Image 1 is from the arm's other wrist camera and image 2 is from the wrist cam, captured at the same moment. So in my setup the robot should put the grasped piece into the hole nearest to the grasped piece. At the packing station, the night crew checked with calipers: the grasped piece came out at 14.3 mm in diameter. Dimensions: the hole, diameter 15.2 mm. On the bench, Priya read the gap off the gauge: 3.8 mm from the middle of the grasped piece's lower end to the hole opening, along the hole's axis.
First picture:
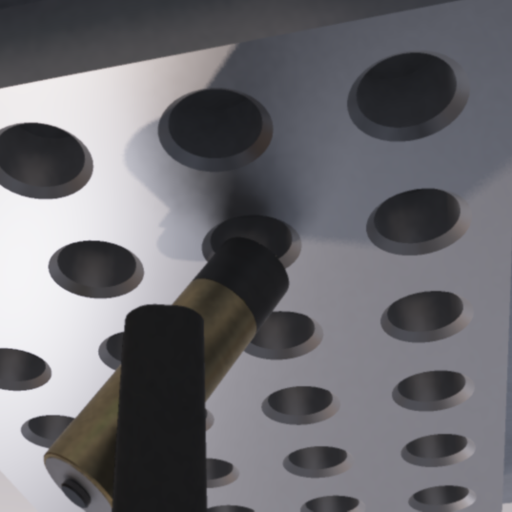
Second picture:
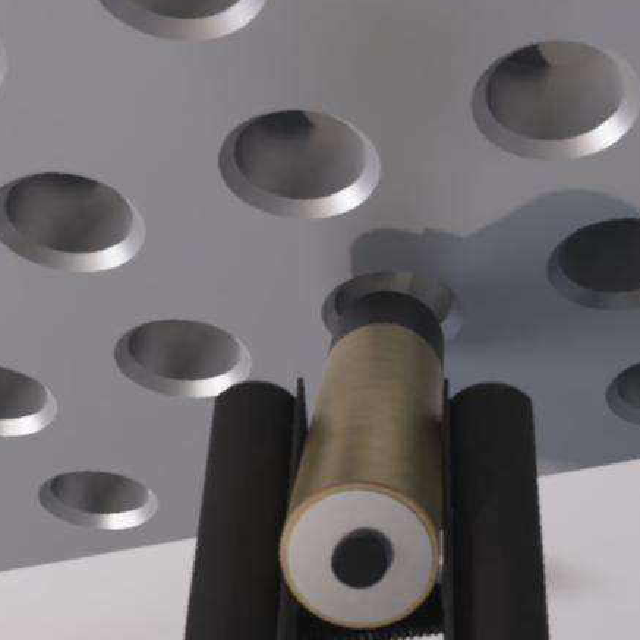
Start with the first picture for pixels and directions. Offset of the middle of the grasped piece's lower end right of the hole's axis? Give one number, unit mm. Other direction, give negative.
0.6

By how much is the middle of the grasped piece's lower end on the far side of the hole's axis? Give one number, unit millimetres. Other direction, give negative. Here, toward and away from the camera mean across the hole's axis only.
0.7

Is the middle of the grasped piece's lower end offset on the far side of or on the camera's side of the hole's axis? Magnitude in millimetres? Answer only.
Far side, 0.7 mm

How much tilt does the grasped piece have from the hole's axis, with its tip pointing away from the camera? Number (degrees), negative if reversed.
5

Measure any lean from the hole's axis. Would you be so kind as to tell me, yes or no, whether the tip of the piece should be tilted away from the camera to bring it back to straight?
No
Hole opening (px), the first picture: (251, 247)
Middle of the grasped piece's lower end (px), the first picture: (255, 266)
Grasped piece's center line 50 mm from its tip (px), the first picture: (78, 489)
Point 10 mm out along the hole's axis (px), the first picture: (254, 292)
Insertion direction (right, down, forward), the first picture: [0.01, -0.70, 0.72]
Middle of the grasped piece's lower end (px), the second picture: (388, 342)
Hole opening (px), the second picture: (392, 315)
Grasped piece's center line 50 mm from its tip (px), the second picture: (359, 557)
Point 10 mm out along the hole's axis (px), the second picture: (391, 381)
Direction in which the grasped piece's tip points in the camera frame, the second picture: [0.03, -0.17, 0.98]
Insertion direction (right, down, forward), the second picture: [0.00, -0.69, 0.72]
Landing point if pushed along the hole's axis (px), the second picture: (388, 318)
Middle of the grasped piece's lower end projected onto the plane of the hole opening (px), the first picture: (254, 249)
